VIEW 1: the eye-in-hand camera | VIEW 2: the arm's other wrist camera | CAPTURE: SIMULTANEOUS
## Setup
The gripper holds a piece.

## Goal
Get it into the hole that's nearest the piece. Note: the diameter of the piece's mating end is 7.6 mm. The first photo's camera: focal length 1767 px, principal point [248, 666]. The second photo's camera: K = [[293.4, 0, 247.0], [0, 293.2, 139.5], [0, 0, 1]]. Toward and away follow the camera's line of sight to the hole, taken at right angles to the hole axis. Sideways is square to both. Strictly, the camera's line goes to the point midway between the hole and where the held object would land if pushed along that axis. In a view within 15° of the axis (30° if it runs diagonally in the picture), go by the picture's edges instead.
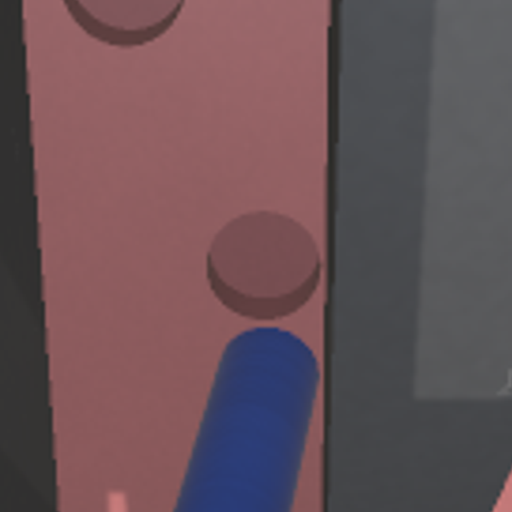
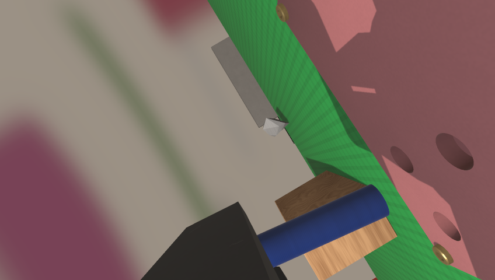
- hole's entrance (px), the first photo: [263, 266]
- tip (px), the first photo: [268, 373]
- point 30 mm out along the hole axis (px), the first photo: [255, 437]
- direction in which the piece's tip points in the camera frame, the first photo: [0.13, -0.61, 0.78]
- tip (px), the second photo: [378, 199]
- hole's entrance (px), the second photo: [453, 151]
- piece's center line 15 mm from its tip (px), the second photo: [317, 227]
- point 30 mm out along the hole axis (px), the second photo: [338, 220]
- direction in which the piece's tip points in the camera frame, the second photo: [0.91, -0.41, 0.01]
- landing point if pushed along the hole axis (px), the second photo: [454, 154]
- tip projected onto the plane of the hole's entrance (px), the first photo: [272, 266]
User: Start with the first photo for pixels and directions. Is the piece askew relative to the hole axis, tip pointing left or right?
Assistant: right
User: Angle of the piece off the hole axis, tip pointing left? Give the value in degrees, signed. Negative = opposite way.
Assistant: -6
